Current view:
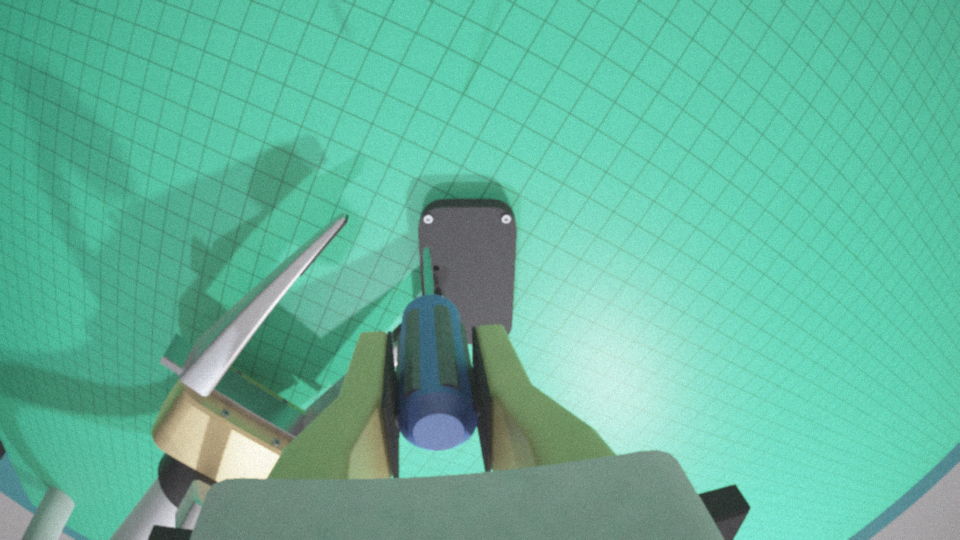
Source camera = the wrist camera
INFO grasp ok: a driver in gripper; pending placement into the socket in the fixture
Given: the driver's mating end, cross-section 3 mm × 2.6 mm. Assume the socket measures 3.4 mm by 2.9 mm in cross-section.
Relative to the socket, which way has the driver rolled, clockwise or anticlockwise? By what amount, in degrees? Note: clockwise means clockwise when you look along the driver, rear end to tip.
Hard to tell from this view: probably between 6 degrees clockwise and 39 degrees anticlockwise. A closer look or another angle would help.

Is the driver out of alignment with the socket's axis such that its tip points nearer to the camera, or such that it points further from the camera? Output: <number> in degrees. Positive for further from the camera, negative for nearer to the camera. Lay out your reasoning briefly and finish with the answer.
If it were straight, the driver would be seen about 29° from end-on
It's seen about 21° from end-on
Its rear end leans 29 - 21 = 8° nearer to the camera, so its tip points further from the camera
Final answer: +8

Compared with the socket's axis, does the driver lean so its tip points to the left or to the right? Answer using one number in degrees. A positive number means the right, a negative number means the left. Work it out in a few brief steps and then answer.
Tip at [427, 250]
50 mm back along its center line: [430, 314]
If it were straight, that would be at [412, 333]
The difference has a component of 15.0 px to the right
At about 3.49 px/mm, that's 15.0 / 3.49 = 4.3 mm
Its rear end leans asin(4.3 / 50) = 5° that way, so its tip points to the left
Final answer: -5

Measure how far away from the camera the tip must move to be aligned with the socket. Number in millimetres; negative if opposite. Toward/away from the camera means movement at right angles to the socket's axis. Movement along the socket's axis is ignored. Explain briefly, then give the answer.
Tip at [427, 250], socket at [436, 268]
Gap along the axis ≈ 47.9 mm
Pushed straight in, it lands at [436, 201]
Its miss has a component of 66.3 px nearer to the camera
Scale that way ≈ 1.85 px/mm
Offset = 66.3 / 1.85 = 35.8 mm
Final answer: +35.8

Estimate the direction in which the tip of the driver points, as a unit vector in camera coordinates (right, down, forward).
[-0.12, -0.40, 0.91]

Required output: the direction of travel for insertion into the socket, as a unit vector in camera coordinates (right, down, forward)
[-0.01, -0.51, 0.86]

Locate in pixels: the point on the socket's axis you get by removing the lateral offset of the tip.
[428, 327]
